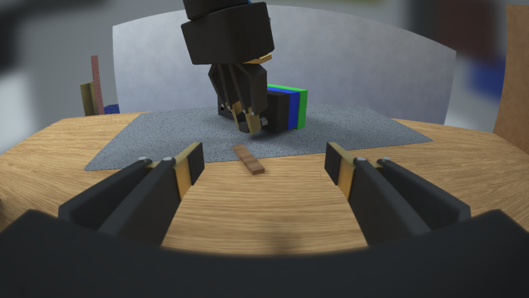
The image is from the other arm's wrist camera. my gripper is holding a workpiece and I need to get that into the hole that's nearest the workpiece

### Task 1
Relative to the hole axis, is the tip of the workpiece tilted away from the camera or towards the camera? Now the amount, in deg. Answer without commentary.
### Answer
0.1° away
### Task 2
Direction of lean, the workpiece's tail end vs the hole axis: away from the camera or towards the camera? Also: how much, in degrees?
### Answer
0.1° towards
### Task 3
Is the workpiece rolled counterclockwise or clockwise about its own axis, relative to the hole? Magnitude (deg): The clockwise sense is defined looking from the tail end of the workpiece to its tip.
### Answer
Unclear from this view: probably between 27.0° clockwise and 16.0° counterclockwise. A closer look or another angle would help.
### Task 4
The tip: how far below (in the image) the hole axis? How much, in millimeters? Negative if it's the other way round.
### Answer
0
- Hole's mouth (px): (264, 121)
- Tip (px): (264, 121)
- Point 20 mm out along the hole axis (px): (255, 123)
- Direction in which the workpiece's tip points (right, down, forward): [0.67, -0.30, 0.68]
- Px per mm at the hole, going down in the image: 0.6
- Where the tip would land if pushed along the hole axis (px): (264, 121)
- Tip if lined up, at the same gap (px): (264, 121)
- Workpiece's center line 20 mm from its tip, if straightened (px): (255, 124)
